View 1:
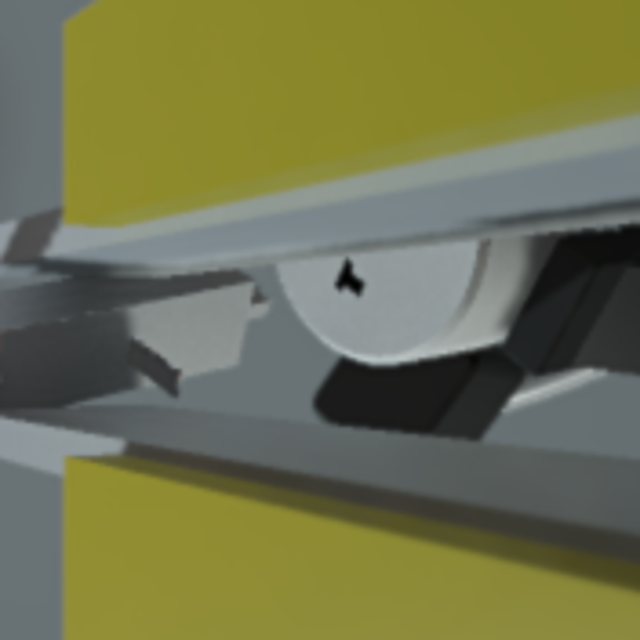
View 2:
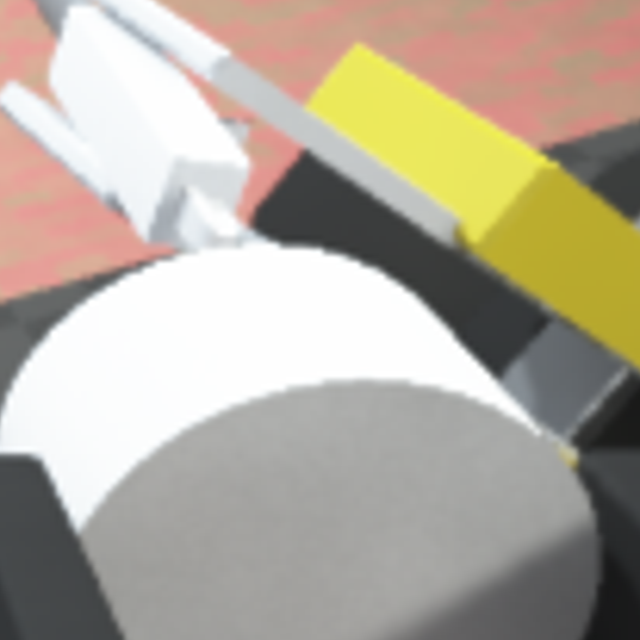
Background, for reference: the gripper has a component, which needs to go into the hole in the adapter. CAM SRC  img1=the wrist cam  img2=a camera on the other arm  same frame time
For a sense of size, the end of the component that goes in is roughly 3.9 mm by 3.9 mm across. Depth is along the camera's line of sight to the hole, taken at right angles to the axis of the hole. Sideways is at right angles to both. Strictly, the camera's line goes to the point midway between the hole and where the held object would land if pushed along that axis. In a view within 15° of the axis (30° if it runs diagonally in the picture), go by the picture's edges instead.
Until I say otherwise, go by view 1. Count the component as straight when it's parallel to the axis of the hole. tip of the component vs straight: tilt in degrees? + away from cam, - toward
-2°
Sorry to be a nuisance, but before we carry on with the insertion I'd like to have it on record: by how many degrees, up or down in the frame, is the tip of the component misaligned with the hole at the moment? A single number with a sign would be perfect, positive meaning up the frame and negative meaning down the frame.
+3°
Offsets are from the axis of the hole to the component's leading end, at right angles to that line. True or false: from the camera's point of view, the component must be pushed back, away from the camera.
True
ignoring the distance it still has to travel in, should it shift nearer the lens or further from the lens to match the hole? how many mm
further from the lens, 11 mm
